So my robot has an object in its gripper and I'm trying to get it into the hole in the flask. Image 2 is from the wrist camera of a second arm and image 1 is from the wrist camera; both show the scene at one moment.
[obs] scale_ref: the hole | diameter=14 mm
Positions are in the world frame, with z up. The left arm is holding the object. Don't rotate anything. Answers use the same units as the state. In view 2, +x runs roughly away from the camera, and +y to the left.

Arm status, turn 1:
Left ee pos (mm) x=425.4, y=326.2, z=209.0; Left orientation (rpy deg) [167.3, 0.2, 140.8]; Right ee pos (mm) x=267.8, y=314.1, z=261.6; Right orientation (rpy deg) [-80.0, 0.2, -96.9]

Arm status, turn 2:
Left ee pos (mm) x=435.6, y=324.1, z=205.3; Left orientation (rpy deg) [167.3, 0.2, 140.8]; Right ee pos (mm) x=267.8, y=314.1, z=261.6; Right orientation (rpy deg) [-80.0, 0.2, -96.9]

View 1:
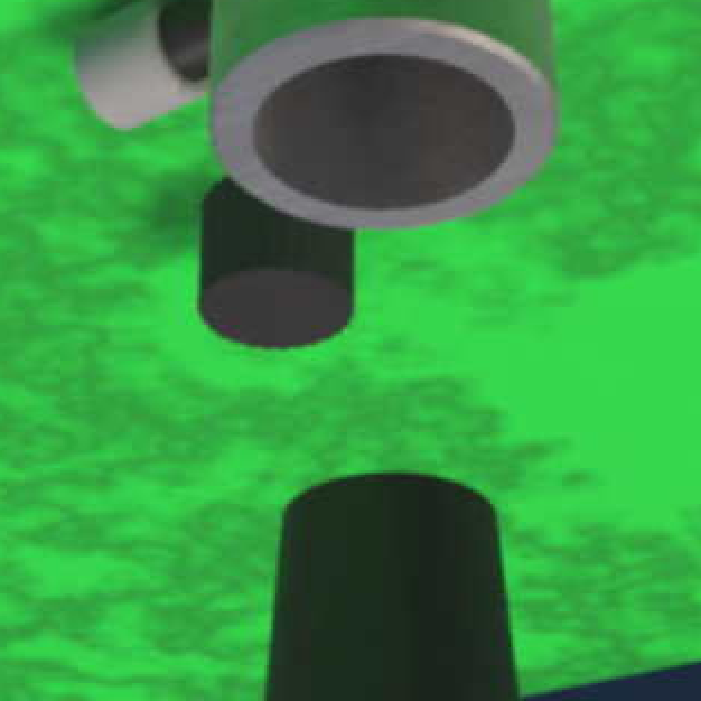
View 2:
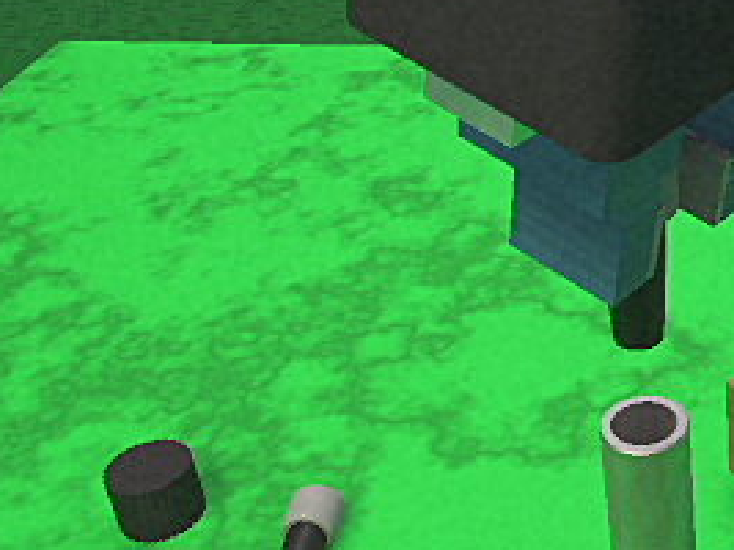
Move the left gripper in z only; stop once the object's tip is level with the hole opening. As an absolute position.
x=435.6, y=324.1, z=182.8
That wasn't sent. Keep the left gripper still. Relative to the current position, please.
x=0.0, y=0.0, z=0.0
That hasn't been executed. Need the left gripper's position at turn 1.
x=425.4, y=326.2, z=209.0
